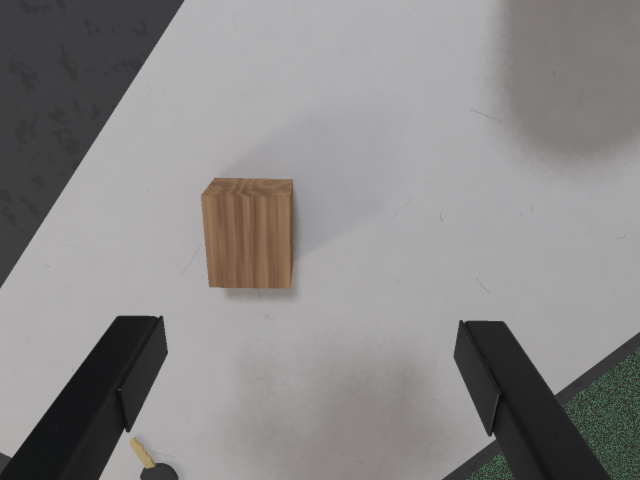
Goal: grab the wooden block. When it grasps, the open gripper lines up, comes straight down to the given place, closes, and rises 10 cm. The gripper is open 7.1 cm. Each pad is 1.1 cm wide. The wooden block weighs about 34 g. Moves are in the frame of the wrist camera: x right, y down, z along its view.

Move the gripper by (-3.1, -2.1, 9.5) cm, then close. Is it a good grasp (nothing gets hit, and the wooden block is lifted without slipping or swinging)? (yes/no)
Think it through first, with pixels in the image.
Open fingertips: (169, 243) and (325, 246)
Their height above the table: 3.7 cm
Way in: clear.
Between the pads: nothing. They close 0.7 cm short of it.
Answer: no
